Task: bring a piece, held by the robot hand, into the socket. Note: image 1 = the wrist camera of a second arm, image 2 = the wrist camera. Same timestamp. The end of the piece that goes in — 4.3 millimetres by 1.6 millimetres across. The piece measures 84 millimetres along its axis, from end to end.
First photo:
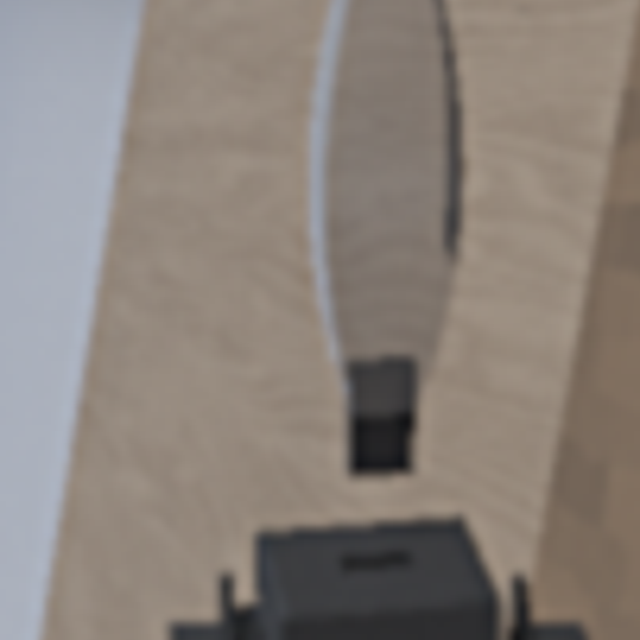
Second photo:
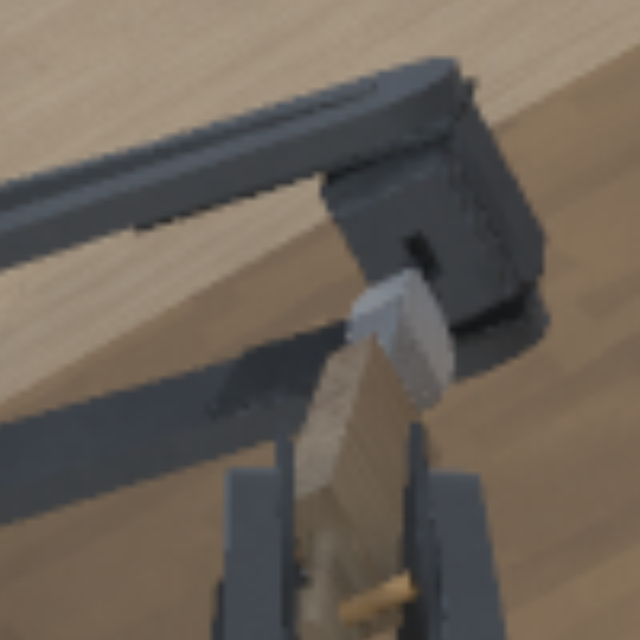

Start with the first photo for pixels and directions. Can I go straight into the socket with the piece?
Yes. It's lined up and straight, so slide it straight in.
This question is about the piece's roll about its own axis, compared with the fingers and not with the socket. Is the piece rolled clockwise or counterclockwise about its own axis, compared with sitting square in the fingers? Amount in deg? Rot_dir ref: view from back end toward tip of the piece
Can't tell exactly from this view: somewhere between 15 degrees counterclockwise and 47 degrees counterclockwise. A closer look or another angle would help.
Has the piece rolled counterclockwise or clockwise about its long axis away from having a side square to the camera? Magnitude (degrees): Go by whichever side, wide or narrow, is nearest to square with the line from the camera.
Can't tell exactly from this view: somewhere between 6 degrees clockwise and 38 degrees counterclockwise. I'd look again from closer, or from another side.
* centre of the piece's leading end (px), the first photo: (379, 472)
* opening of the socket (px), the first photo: (376, 561)
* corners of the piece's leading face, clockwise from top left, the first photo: (344, 468), (410, 463), (415, 475), (349, 480)
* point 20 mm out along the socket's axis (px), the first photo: (381, 279)
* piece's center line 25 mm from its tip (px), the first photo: (387, 102)
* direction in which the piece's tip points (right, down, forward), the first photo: [0.01, 0.89, 0.45]
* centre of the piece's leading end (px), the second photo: (419, 278)
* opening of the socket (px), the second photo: (423, 257)
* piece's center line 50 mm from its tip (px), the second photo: (367, 471)
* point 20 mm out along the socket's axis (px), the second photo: (405, 321)
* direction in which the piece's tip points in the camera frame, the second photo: [0.16, -0.28, 0.95]
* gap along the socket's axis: 6.5 mm
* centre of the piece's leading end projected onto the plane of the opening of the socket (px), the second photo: (424, 258)
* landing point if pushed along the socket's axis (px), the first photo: (378, 560)
